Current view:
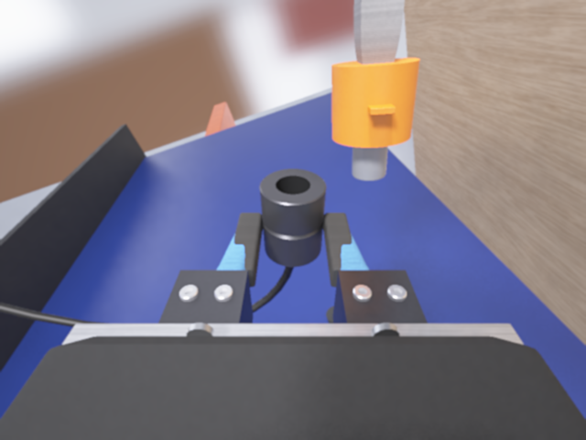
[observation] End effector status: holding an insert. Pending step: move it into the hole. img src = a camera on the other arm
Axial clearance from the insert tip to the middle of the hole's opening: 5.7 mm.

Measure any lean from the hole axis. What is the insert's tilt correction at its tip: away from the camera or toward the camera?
The tip needs 8° away from the camera.
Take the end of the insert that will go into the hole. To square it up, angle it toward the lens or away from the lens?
Away from the lens
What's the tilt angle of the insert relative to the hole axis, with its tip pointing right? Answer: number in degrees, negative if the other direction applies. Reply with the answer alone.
6
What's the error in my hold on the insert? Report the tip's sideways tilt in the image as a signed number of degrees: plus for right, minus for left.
6°
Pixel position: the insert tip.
(368, 174)
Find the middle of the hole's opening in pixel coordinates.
(293, 184)
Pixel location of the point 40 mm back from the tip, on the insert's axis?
(376, 19)
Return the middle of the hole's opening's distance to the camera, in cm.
10.2 cm
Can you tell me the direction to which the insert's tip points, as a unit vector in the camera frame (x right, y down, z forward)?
[0.08, 0.86, 0.50]
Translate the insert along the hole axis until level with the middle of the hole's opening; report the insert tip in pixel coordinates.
(365, 189)
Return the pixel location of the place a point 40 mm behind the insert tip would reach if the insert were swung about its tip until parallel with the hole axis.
(395, 20)
